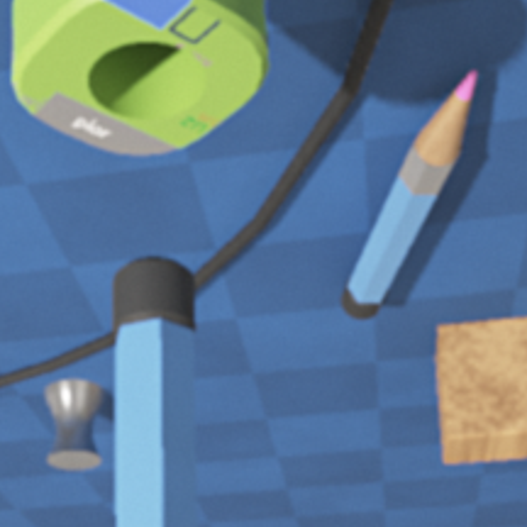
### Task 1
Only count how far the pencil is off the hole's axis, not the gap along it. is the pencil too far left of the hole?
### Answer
no

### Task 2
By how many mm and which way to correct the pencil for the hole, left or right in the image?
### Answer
1 mm left

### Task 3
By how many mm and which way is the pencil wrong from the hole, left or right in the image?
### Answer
1 mm right
